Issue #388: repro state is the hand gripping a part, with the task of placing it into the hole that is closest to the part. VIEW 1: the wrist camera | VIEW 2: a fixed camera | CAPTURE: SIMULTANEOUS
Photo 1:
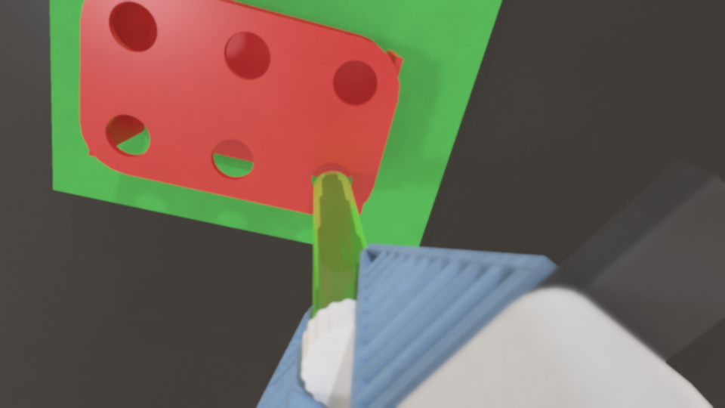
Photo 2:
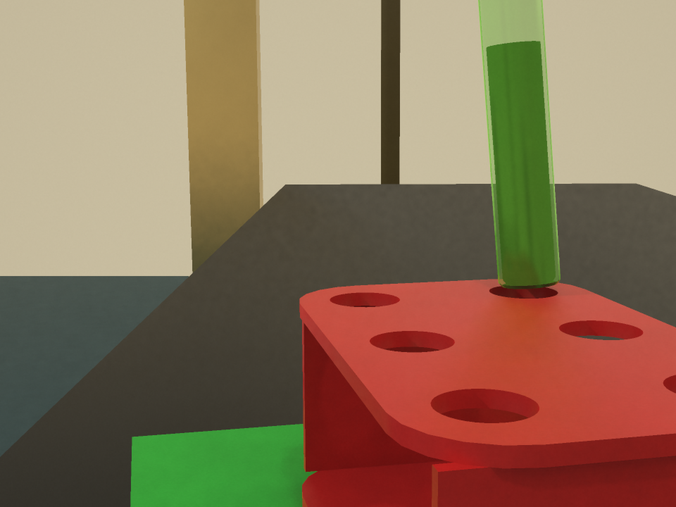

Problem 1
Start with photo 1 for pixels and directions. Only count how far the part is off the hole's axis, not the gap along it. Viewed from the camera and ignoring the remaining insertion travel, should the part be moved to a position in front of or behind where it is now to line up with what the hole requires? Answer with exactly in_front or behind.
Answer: in_front

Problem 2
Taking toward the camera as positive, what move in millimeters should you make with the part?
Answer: 2.2 mm

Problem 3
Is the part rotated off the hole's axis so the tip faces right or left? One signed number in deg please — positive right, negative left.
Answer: -4

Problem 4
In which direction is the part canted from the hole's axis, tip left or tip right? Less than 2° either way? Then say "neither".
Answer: left

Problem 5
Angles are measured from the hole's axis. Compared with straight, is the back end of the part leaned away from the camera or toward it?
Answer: Toward the camera

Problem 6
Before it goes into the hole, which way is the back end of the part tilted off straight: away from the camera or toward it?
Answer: The back end is tilted 4° toward the camera.
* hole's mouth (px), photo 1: (331, 182)
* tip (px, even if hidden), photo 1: (332, 188)
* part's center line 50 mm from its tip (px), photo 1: (337, 232)
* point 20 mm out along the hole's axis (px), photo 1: (329, 199)
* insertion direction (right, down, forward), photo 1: [-0.02, -0.38, 0.92]
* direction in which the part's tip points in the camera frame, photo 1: [-0.10, -0.33, 0.94]
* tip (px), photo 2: (529, 284)
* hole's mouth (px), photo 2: (523, 291)
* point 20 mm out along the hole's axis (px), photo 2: (525, 219)
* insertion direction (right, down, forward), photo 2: [0.01, 0.99, 0.16]
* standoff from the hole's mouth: 1.8 mm
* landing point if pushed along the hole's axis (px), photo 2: (529, 290)
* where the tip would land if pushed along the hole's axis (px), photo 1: (332, 186)
